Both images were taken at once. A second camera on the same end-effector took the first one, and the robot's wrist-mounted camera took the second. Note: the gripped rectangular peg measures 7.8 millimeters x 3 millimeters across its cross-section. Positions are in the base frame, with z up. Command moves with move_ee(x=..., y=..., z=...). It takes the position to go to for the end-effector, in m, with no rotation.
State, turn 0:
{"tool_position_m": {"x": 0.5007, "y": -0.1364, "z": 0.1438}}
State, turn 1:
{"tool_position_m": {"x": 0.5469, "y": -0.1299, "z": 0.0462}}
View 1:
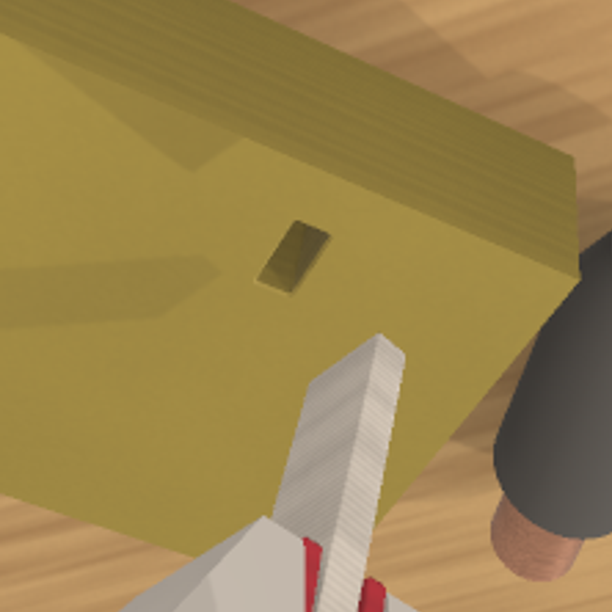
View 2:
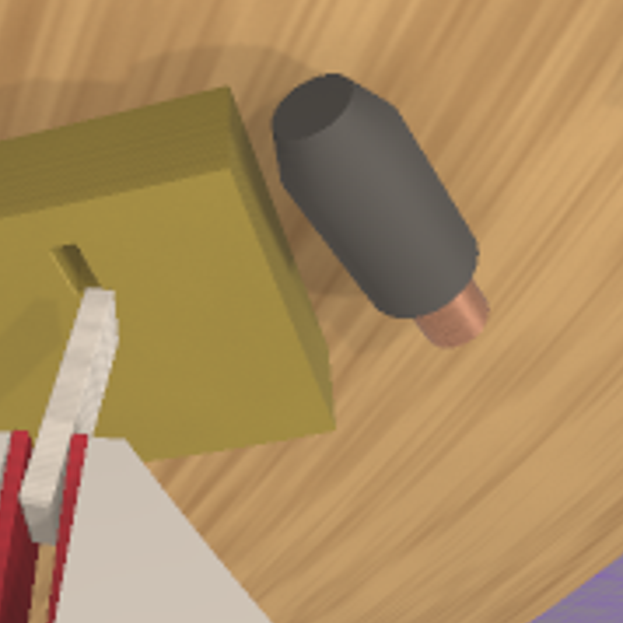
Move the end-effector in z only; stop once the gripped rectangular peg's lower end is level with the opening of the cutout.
move_ee(x=0.5469, y=-0.1299, z=0.0353)
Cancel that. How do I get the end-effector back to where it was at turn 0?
move_ee(x=0.5007, y=-0.1364, z=0.1438)
